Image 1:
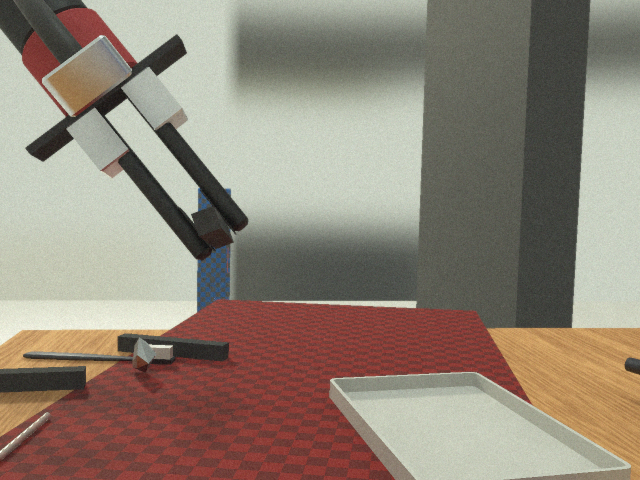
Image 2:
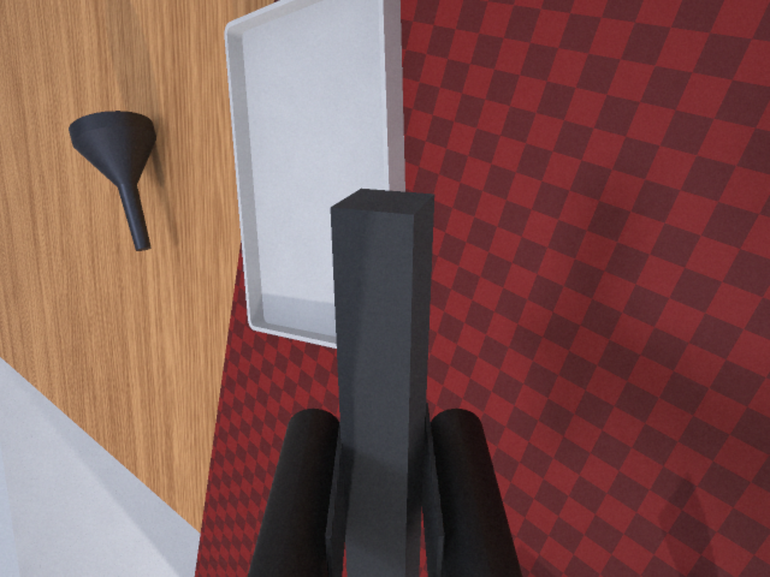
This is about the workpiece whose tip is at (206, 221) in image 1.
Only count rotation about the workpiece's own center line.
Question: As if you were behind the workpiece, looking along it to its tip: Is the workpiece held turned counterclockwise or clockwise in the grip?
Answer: counterclockwise
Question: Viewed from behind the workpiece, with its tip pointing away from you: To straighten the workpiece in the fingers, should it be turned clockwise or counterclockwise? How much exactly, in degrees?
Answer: clockwise, 18°
